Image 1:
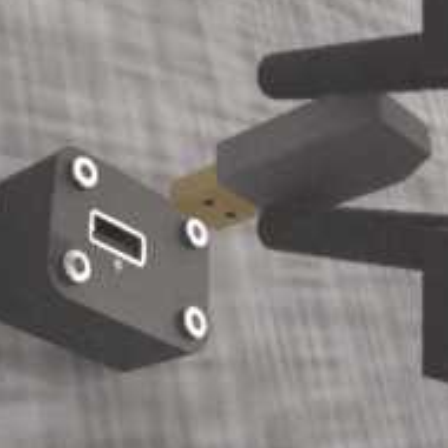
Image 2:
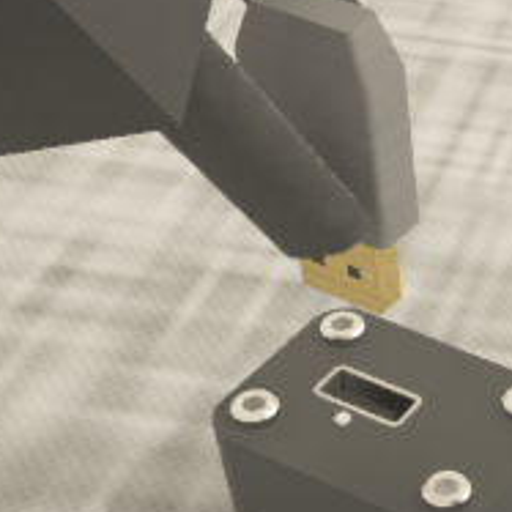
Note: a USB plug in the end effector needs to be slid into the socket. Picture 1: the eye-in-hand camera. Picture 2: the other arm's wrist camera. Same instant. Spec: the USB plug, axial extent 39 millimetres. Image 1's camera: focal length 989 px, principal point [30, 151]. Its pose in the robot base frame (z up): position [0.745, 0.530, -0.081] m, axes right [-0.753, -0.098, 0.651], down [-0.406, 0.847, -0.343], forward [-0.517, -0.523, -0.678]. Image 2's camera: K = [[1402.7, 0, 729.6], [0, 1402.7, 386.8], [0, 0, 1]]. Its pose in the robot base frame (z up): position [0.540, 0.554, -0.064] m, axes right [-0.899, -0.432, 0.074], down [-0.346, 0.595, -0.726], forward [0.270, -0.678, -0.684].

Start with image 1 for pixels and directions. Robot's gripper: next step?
It's lined up and straight, so guide it straight in.
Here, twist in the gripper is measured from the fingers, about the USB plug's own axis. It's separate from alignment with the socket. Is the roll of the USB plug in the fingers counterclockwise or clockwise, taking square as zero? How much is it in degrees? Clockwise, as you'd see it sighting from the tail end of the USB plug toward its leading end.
26° clockwise
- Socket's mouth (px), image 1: [117, 238]
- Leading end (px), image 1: [193, 207]
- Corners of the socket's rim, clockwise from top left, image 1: [93, 212], [142, 238], [141, 263], [91, 238]
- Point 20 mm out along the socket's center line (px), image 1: [202, 204]
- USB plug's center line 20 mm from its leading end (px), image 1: [292, 167]
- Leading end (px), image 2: [352, 291]
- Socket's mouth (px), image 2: [367, 395]
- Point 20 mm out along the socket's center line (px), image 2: [351, 279]
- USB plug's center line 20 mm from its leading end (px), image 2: [333, 157]
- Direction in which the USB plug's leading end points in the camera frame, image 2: [-0.07, 0.73, 0.68]
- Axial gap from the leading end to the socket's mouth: 18.0 mm
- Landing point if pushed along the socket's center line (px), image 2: [367, 395]
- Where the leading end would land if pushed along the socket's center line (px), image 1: [117, 237]
